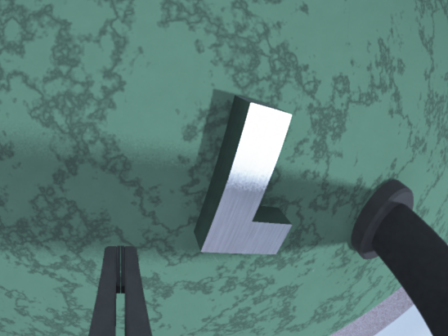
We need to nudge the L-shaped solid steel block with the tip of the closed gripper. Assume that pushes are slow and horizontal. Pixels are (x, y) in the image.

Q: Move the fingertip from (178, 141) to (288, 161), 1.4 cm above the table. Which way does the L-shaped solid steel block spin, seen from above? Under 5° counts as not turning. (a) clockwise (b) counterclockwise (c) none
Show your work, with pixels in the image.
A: In the image, it goes mostly right.
The center of mass is at (245, 195).
The push's line passes above the center of mass.
Pushing right, above the center of mass, turns it clockwise.
Answer: a
